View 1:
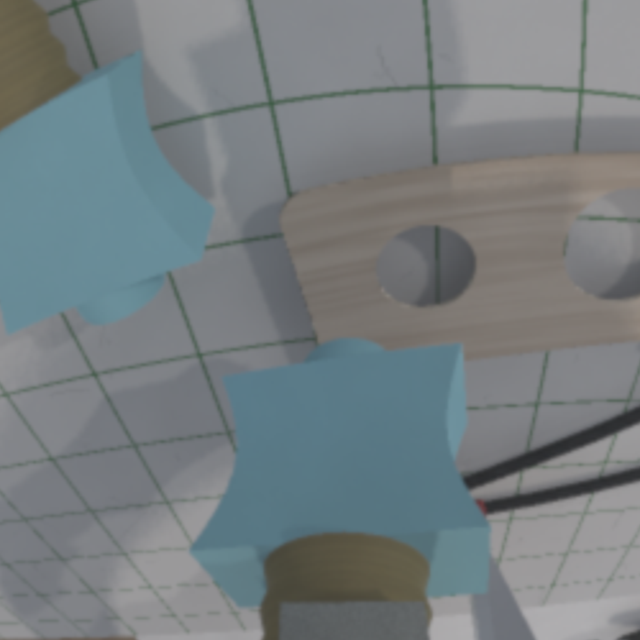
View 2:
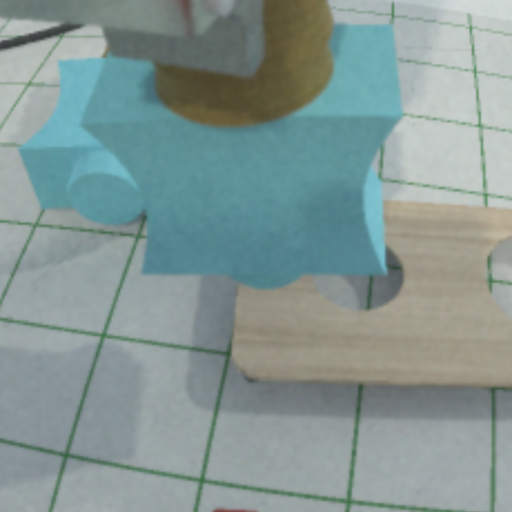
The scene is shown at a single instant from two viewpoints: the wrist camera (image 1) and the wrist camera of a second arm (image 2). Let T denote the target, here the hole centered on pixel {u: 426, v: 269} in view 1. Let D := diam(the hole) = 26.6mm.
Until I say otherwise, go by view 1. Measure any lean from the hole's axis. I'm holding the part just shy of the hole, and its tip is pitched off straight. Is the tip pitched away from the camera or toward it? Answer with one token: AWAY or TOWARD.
TOWARD
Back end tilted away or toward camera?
away
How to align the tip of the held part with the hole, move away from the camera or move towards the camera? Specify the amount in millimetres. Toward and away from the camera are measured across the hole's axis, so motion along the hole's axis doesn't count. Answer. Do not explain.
Towards, 11.8 mm
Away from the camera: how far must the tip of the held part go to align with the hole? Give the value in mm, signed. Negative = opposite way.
-11.8
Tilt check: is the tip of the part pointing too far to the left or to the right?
right
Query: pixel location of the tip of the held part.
(349, 372)
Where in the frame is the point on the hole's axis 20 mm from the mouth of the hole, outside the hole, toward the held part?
(440, 313)
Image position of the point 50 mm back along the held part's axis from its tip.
(347, 552)
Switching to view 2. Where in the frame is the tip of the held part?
(268, 249)
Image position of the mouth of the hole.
(357, 271)
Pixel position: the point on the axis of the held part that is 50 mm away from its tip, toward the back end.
(245, 87)
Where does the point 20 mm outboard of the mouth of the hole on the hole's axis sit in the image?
(365, 225)
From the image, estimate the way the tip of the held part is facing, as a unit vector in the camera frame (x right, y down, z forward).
[0.02, 0.53, 0.85]
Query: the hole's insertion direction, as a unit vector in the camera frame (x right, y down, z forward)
[-0.05, 0.56, 0.83]
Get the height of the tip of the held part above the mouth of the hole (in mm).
22.6 mm
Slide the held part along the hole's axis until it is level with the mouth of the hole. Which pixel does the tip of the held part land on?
(269, 301)
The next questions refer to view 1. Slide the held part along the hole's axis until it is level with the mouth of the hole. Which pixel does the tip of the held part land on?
(344, 319)
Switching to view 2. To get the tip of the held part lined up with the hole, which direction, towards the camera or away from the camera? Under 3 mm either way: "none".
Away
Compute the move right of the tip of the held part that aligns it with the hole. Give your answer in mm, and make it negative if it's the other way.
23.7
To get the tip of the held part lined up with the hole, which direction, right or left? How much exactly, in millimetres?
Right, 23.7 mm
